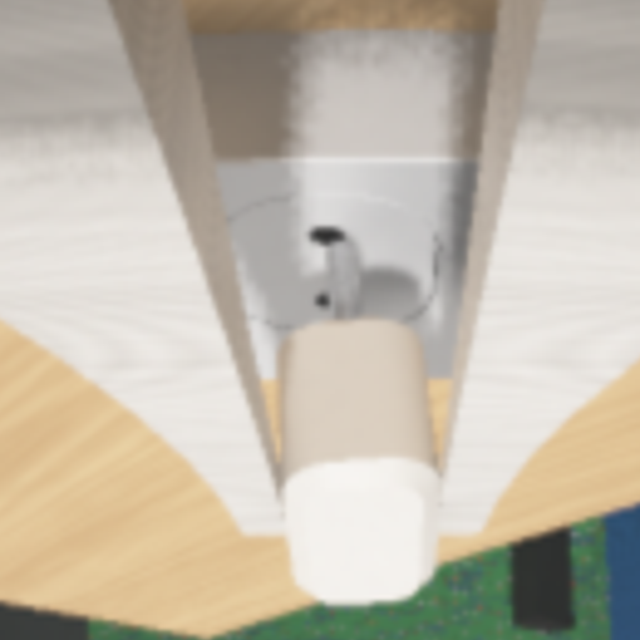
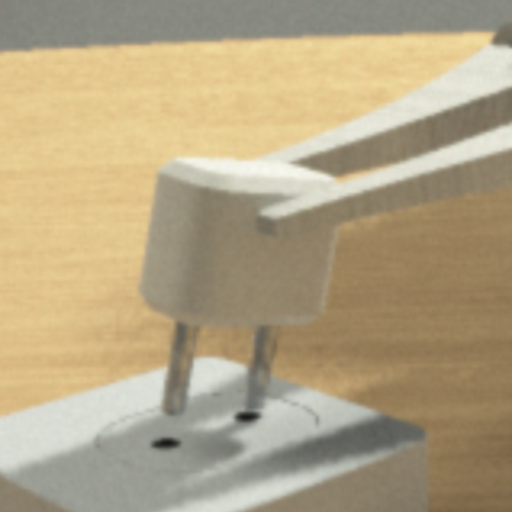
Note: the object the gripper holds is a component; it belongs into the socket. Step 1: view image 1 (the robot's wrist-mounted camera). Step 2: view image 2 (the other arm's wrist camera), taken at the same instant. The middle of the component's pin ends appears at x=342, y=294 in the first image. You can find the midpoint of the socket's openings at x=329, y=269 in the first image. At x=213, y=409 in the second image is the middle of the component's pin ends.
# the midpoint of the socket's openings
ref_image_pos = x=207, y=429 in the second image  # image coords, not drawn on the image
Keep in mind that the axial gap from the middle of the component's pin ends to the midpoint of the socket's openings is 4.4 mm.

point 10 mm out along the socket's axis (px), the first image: x=328, y=327
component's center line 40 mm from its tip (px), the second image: x=251, y=191
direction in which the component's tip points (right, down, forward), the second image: [-0.17, 0.96, 0.24]
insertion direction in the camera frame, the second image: [0.04, 0.95, 0.32]
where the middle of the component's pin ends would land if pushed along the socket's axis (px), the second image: x=214, y=432
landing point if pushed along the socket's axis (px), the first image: x=343, y=269
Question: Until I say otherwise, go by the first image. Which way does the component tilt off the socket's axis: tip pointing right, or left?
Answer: left
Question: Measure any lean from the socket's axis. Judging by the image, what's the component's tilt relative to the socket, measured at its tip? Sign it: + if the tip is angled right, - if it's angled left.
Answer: -4°
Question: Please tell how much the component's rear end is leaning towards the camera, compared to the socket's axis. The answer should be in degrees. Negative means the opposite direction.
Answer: +12
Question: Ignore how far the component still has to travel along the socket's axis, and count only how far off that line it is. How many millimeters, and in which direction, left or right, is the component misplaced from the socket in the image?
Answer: 2.0 mm, right
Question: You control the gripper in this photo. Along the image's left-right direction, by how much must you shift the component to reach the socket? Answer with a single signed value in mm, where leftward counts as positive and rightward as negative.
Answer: +2.0 mm
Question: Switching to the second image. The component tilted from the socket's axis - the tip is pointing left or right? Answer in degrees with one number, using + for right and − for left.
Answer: -12
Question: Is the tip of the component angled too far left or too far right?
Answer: Too far left
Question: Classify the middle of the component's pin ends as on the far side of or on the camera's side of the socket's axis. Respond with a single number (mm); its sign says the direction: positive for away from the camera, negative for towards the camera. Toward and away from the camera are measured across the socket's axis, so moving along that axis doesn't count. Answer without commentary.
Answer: -1.6
